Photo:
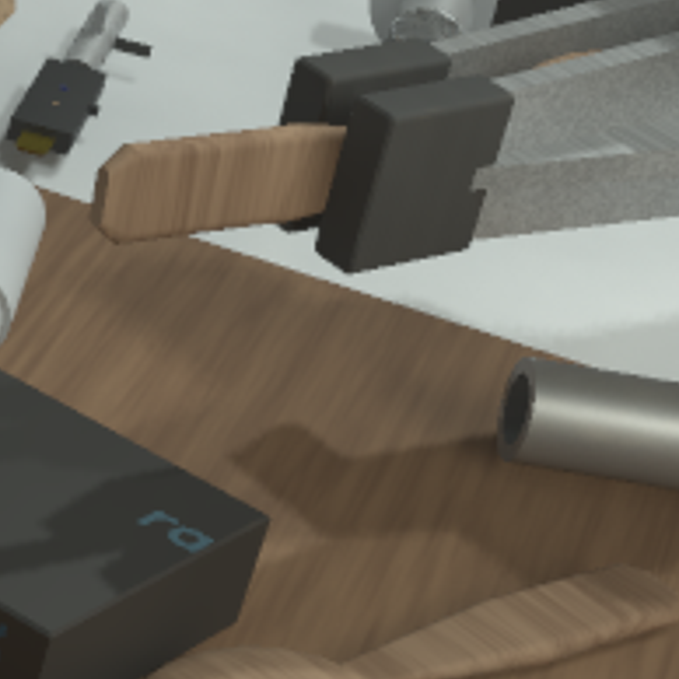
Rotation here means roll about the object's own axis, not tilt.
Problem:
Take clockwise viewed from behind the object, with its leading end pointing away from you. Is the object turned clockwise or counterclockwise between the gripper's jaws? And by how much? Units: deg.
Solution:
8° clockwise
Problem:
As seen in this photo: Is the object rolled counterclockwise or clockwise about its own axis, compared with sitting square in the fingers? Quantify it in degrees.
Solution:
8° counterclockwise
